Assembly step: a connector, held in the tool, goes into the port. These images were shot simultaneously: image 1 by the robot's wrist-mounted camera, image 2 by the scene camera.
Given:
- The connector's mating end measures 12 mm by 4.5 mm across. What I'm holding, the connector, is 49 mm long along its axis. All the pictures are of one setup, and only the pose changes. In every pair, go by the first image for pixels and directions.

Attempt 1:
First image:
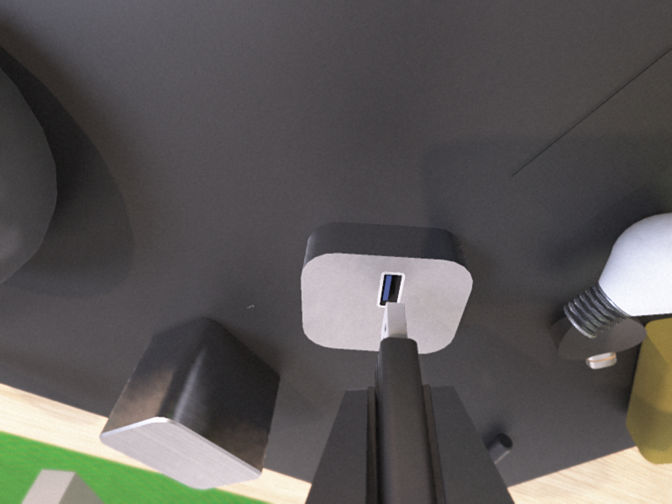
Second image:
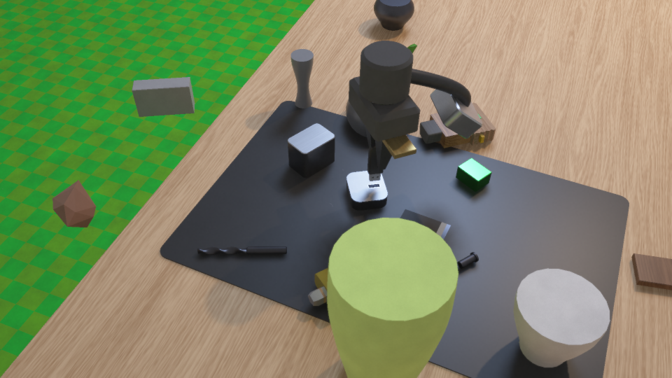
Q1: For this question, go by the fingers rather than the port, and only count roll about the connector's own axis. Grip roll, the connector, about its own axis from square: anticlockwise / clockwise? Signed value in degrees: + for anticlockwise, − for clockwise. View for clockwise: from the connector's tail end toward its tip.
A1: -12
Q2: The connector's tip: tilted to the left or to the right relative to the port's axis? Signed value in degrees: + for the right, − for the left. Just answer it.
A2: 0
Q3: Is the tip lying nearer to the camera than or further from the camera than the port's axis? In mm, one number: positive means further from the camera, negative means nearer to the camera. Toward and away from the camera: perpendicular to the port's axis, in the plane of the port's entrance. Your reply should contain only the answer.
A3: 0.0
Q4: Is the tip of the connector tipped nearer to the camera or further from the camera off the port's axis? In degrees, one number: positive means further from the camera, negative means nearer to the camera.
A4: 0
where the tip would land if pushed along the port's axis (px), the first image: (390, 290)
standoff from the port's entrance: 9.6 mm

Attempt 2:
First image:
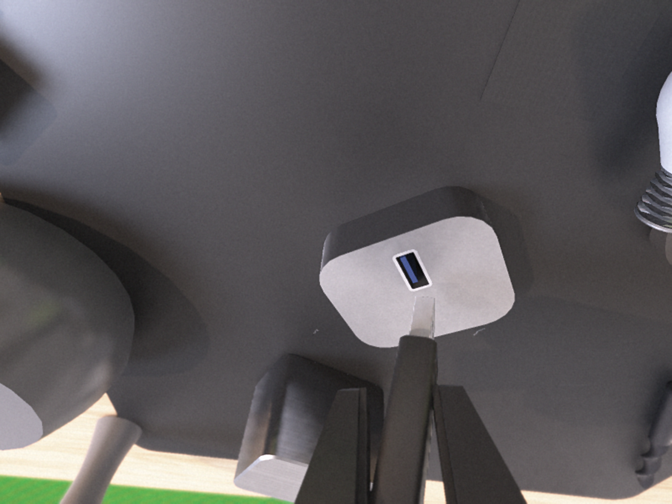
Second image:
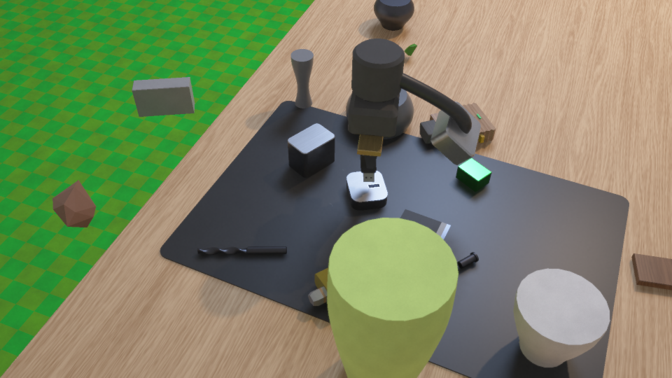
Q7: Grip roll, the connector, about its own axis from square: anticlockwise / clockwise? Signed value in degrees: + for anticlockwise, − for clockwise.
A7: +1
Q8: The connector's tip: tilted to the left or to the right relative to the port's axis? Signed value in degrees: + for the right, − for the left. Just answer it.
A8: +14
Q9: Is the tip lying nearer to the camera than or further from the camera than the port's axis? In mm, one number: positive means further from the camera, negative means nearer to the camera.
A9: +5.9
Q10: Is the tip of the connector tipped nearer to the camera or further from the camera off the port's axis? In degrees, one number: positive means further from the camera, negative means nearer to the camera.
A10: -5
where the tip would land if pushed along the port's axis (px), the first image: (422, 286)
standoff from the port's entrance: 8.5 mm

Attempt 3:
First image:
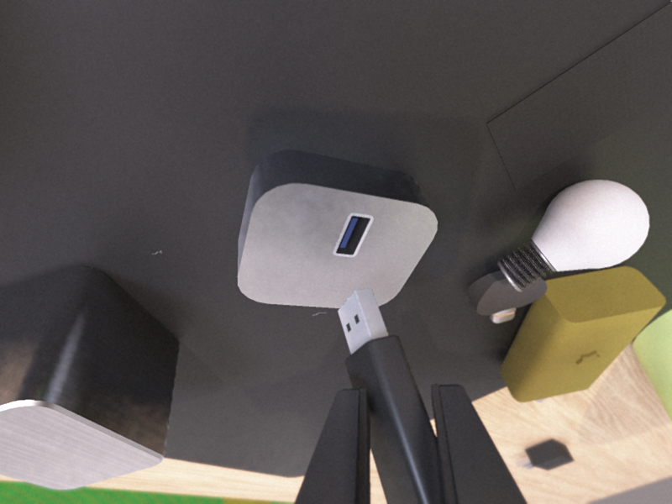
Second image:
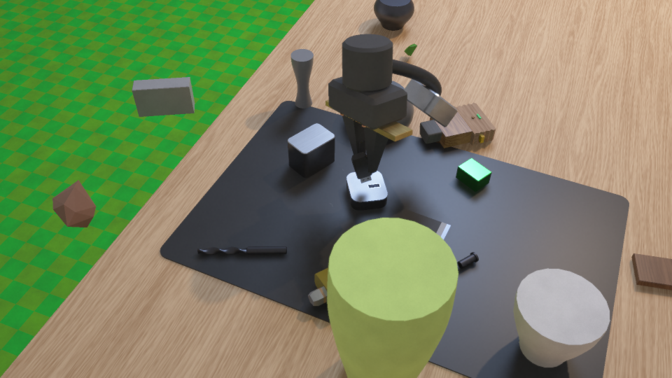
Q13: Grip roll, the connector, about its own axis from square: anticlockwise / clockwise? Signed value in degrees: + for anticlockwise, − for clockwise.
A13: -31
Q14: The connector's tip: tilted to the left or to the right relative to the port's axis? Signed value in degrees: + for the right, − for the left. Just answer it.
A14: -4
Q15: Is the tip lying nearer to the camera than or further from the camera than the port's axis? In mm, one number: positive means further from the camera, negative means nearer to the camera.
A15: +9.1
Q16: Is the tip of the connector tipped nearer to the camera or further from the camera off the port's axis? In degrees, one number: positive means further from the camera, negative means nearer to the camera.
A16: -19
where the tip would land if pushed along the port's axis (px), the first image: (345, 264)
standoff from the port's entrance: 11.6 mm
